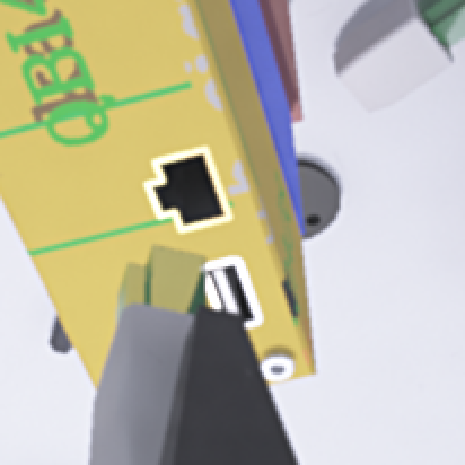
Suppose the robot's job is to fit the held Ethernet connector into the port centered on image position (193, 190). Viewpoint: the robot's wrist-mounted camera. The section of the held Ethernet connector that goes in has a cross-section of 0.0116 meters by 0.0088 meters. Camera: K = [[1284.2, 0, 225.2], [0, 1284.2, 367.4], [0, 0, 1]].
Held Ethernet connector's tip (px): (166, 286)
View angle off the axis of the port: 35°
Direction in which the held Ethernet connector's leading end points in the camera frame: [-0.03, -0.65, 0.76]
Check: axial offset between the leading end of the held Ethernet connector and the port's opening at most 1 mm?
No
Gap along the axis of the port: 32.3 mm
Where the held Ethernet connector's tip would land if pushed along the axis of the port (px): (169, 138)
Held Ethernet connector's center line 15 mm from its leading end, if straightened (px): (165, 371)
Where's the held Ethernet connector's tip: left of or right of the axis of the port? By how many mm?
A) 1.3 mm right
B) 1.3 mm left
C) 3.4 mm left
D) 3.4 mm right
C
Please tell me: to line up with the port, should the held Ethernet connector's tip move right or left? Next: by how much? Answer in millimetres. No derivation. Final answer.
3.4 mm right
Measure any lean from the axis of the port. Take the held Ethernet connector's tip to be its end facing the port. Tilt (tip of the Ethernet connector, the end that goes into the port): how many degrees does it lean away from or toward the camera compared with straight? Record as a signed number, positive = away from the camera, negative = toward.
2°
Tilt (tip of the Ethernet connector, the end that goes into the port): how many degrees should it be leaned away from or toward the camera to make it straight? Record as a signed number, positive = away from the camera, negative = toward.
-2°
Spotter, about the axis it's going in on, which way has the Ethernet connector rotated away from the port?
Clockwise
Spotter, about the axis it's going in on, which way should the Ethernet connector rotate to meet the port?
Counterclockwise
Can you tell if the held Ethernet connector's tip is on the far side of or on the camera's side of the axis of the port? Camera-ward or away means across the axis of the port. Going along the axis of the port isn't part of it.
Camera's side
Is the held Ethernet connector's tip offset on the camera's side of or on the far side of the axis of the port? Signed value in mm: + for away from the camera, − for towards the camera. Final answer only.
-8.7
